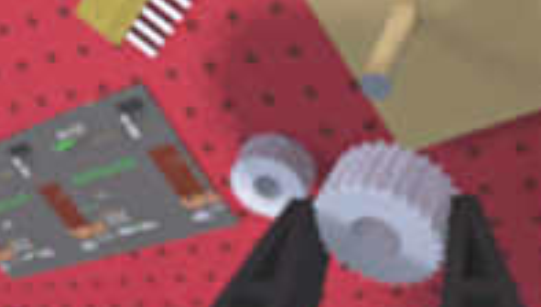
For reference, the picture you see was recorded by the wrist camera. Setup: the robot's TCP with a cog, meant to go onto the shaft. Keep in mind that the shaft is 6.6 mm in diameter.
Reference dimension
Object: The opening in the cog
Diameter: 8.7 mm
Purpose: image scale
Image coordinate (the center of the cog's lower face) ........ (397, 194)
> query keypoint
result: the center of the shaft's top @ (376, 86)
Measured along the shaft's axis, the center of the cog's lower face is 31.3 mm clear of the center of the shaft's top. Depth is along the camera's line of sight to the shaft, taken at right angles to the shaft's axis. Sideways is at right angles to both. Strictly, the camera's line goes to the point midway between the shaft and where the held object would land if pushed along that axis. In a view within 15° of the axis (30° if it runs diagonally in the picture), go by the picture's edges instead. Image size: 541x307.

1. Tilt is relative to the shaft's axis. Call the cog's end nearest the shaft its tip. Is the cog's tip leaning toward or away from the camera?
It's leaning toward the camera.
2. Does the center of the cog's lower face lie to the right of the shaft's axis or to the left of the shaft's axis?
Right
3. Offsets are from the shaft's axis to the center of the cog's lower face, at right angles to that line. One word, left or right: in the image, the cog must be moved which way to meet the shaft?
left
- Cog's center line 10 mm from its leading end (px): (376, 236)
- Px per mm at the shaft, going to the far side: 4.1
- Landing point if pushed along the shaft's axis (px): (429, 90)
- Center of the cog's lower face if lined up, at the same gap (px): (335, 189)
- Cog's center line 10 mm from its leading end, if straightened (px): (385, 236)
